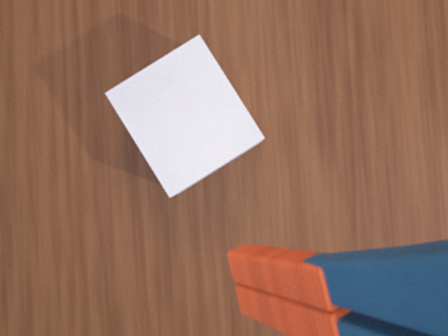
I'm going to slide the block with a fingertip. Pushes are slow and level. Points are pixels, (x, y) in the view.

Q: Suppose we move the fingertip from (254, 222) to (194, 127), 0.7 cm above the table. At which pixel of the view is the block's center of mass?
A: (189, 120)

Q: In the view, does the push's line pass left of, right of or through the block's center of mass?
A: Through it

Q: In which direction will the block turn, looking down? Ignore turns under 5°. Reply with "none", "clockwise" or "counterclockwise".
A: none
